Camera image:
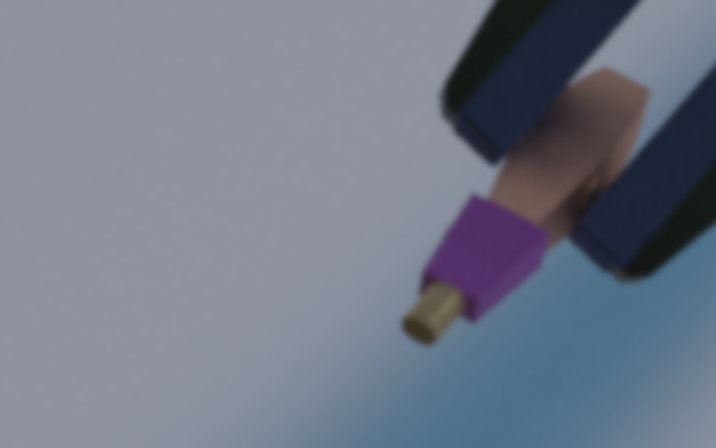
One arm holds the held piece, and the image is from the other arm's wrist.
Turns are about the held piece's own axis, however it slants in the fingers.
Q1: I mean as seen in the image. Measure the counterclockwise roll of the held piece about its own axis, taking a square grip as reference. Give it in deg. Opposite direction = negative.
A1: +21
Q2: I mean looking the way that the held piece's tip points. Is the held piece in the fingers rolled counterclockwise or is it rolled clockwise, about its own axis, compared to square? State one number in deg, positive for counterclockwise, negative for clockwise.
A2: -21
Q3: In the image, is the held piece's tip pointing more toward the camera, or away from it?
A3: Toward
